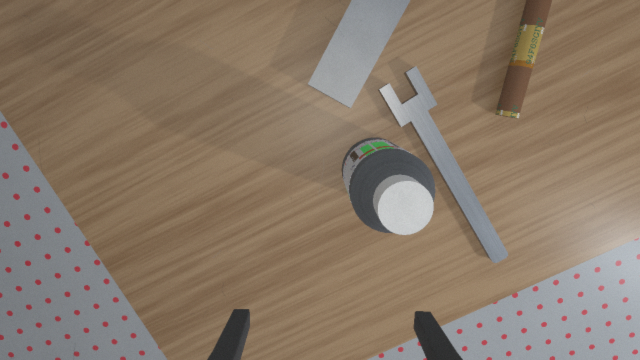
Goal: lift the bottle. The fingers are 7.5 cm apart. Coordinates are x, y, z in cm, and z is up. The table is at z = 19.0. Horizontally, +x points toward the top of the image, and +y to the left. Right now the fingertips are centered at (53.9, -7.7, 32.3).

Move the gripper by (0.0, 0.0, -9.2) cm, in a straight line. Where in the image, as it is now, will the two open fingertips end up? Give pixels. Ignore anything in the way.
(271, 243) and (380, 245)

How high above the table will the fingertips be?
4.2 cm

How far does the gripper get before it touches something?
All the way

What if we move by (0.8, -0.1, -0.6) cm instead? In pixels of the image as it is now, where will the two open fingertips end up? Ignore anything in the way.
(252, 295) and (413, 297)

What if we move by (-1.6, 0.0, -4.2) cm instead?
(262, 301) and (393, 303)

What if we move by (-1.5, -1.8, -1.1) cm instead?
(291, 333) and (443, 335)
